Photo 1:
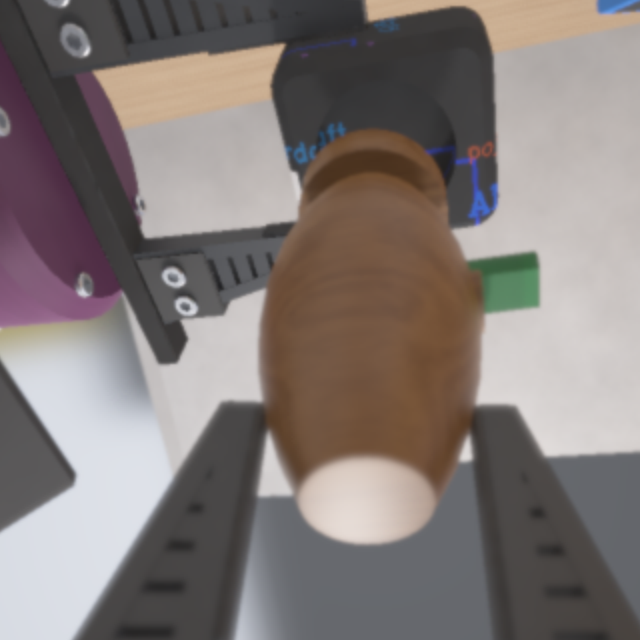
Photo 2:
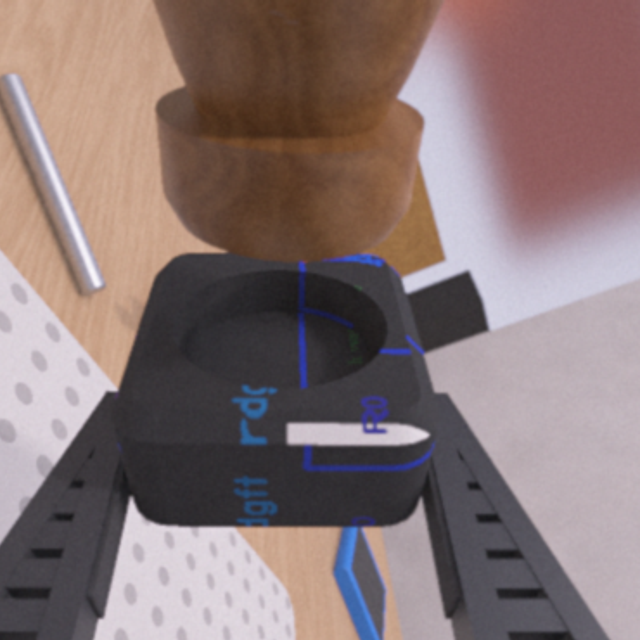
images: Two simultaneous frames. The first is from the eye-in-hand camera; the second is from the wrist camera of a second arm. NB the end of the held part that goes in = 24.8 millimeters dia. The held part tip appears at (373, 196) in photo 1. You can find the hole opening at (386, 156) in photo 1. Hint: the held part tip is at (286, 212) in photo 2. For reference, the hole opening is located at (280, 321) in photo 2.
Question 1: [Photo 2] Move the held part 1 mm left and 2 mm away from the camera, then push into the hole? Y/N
No. Swing the held part's rear end 2° left, pivoting on its leading end. Then make that move, and guide it straight in.
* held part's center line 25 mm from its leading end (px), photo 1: (371, 277)
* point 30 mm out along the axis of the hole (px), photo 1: (383, 235)
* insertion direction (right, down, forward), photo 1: [0.02, -0.72, 0.69]
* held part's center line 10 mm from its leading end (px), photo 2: (291, 105)
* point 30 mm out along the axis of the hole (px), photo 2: (281, 31)
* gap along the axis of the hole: 15 mm
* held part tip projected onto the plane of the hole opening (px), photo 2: (285, 331)
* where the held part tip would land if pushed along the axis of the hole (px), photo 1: (375, 161)

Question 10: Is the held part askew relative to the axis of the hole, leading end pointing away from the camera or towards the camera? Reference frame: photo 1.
towards

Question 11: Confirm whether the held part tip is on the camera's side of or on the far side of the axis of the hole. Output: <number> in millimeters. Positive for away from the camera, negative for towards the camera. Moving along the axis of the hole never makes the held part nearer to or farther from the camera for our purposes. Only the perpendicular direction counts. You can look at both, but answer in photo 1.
1

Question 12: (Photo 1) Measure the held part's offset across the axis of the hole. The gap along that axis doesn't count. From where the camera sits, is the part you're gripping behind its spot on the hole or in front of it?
Behind
